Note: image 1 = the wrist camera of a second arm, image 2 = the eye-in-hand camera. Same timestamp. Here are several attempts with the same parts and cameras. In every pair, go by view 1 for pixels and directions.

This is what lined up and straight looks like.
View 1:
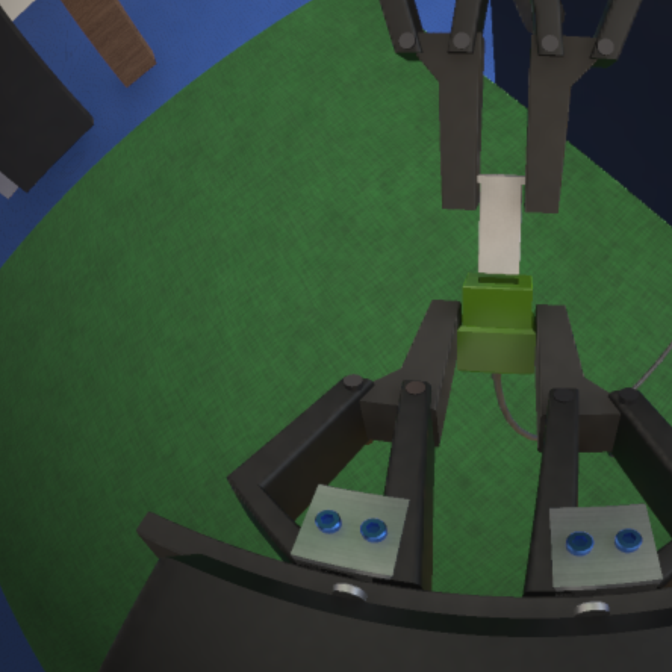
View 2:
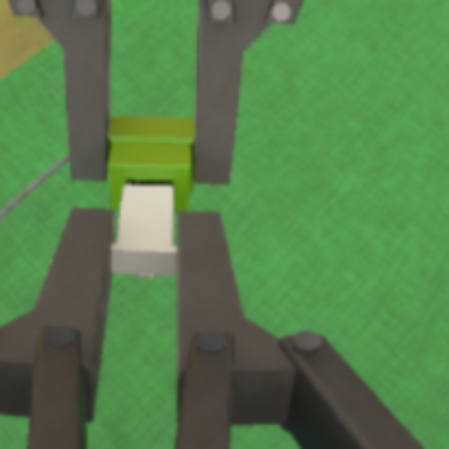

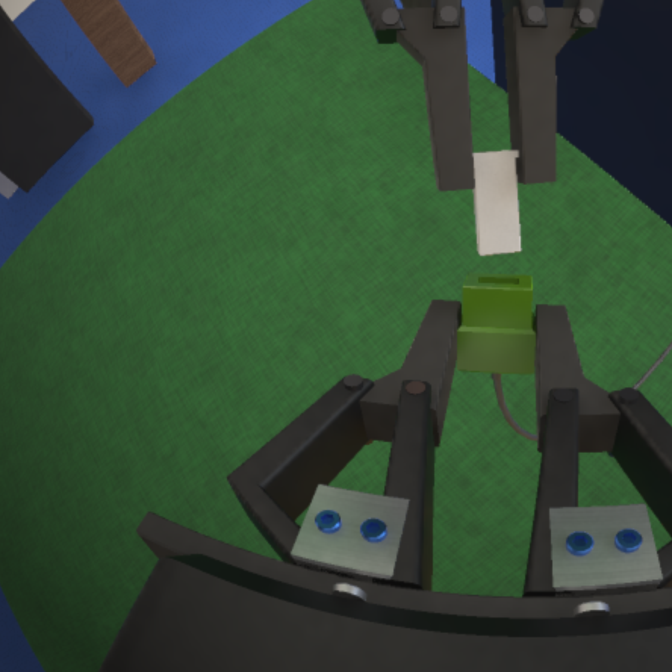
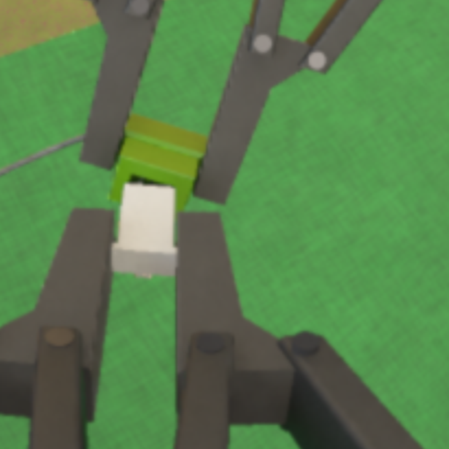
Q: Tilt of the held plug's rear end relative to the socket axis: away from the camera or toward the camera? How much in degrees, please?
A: away, 1°
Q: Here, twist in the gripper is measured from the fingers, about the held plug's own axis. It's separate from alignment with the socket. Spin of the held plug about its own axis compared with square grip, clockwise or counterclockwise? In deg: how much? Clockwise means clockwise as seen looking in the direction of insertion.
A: clockwise, 3°
